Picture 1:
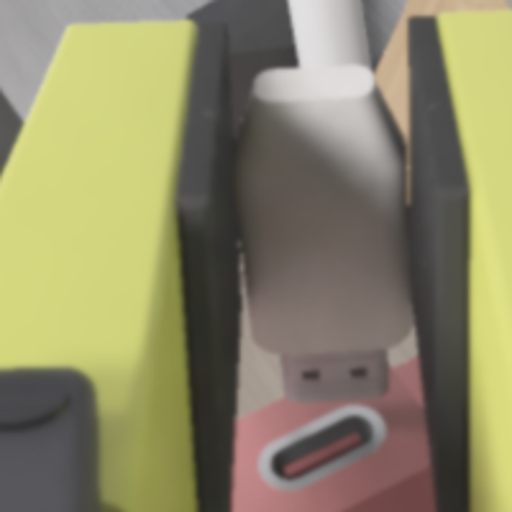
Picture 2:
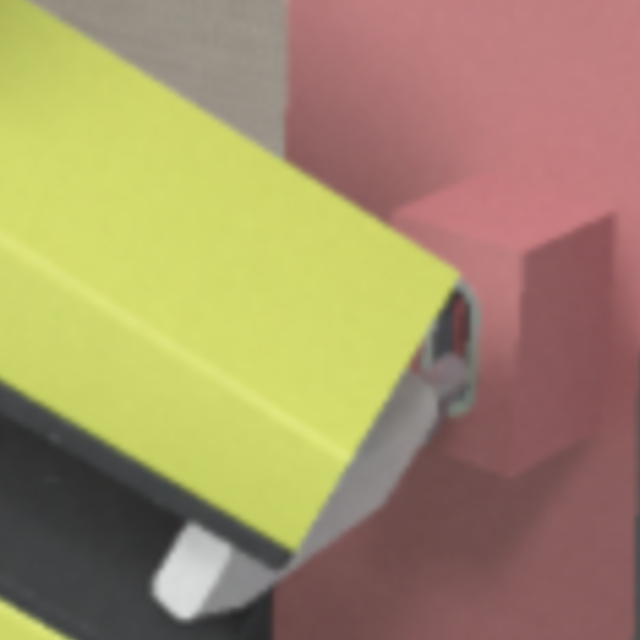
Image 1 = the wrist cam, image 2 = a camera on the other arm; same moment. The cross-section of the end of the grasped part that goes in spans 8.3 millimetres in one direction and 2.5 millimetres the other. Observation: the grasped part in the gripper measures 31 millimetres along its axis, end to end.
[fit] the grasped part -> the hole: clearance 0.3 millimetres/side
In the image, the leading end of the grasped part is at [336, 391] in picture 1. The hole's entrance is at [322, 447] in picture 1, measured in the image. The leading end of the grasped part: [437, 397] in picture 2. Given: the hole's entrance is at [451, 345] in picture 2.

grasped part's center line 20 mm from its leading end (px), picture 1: [322, 200]
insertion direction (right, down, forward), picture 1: [0.02, 0.69, 0.72]
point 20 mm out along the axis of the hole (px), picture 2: [271, 430]
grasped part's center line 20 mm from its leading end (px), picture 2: [282, 506]
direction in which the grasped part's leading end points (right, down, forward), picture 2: [0.55, -0.40, 0.73]
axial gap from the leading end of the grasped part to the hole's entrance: 4 mm
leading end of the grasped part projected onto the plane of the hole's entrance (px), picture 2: [469, 382]
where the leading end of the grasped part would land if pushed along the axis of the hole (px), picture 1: [338, 418]
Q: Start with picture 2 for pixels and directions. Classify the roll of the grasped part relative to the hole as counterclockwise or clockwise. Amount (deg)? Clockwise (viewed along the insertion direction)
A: 28.1 degrees clockwise
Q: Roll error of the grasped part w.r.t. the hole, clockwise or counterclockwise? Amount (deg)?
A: 28.1 degrees clockwise
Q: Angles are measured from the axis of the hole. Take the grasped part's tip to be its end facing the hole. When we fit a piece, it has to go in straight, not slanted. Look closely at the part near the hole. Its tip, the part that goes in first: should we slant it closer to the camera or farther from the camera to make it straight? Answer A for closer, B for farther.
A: A
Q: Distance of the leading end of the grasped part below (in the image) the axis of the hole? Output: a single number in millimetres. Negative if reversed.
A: 3
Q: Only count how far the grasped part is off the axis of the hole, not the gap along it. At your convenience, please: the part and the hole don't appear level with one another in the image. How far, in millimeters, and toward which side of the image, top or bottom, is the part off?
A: Toward the bottom, 3 mm
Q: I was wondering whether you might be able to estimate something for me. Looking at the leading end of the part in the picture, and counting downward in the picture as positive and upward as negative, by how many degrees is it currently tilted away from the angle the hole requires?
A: -5.6°
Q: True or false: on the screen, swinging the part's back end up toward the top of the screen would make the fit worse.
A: False
